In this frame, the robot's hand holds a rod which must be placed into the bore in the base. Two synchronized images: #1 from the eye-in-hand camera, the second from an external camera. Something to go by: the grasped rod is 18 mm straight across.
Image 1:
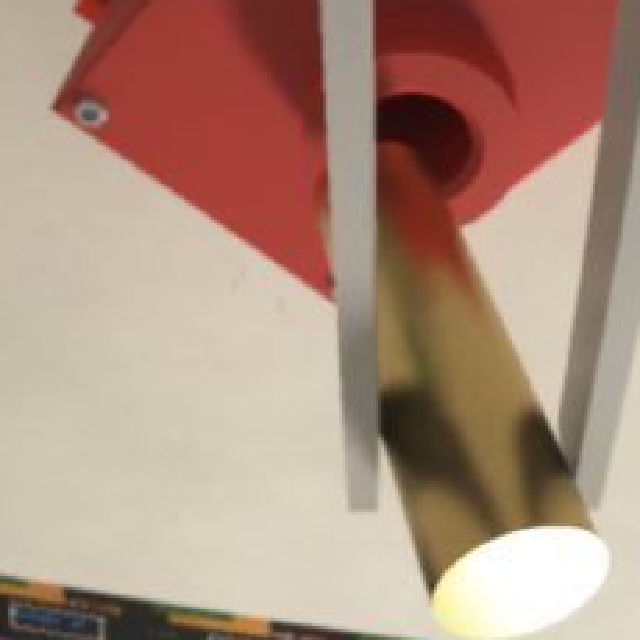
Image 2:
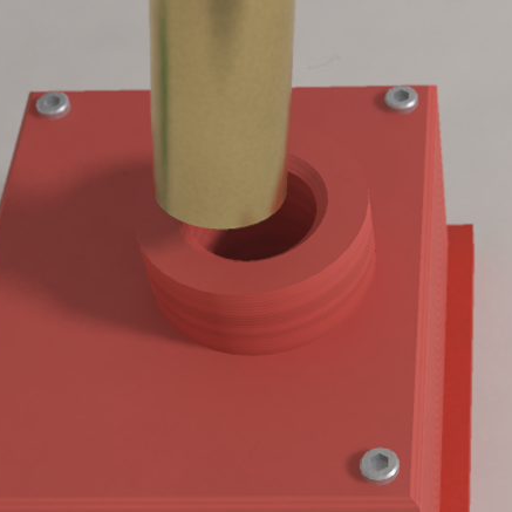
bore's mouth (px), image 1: (412, 150)
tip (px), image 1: (374, 195)
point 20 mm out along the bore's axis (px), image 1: (413, 230)
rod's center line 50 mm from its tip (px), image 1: (470, 448)
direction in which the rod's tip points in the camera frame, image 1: [-0.23, -0.73, 0.64]
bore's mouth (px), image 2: (251, 204)
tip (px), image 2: (219, 187)
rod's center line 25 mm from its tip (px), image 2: (222, 28)
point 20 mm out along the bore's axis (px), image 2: (230, 101)
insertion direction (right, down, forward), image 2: [0.04, 0.62, 0.78]
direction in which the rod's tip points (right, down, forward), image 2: [-0.11, 0.74, 0.66]
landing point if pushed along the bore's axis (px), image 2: (230, 231)
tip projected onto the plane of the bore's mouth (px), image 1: (375, 160)
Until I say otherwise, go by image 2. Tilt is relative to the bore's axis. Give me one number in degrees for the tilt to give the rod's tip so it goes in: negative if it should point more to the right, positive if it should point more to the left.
-11°
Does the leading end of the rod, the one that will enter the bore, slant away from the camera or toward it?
toward
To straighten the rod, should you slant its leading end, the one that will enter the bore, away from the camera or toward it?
away
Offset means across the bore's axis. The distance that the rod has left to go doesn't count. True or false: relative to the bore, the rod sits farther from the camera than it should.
False
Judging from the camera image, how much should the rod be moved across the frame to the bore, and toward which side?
3.7 mm toward the right
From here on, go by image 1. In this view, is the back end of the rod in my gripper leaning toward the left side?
No
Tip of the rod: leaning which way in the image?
Left
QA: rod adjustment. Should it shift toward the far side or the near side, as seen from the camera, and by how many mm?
Near side, 2.0 mm
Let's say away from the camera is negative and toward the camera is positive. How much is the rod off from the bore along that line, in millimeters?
-2.0 mm
